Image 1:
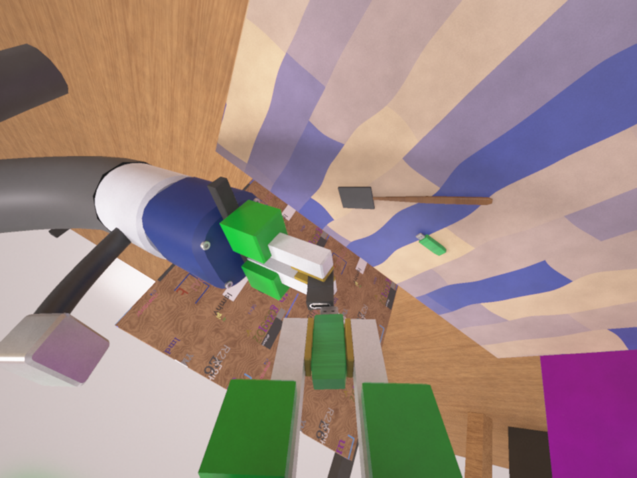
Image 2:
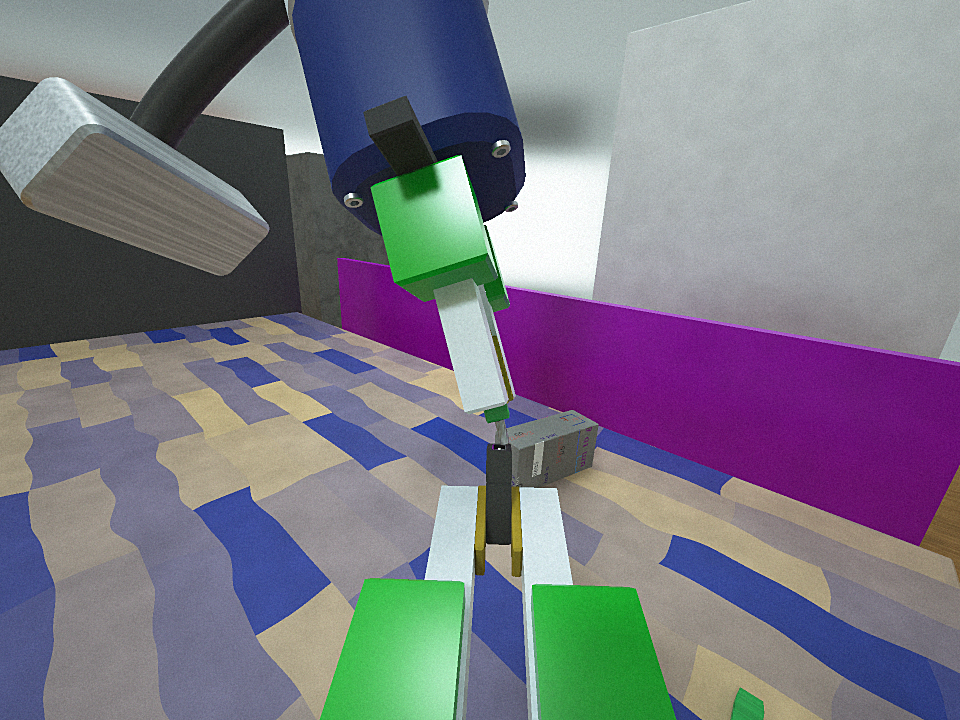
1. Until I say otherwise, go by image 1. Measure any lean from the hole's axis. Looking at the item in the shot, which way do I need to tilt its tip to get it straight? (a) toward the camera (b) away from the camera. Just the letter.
a

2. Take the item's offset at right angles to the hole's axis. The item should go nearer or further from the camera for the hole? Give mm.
Nearer, 1.3 mm.

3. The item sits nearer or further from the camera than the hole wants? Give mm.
Further, 1.3 mm.

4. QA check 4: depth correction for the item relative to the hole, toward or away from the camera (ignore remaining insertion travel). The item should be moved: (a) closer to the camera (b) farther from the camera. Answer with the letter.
a

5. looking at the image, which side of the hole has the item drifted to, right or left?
right

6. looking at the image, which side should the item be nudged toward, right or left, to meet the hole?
left
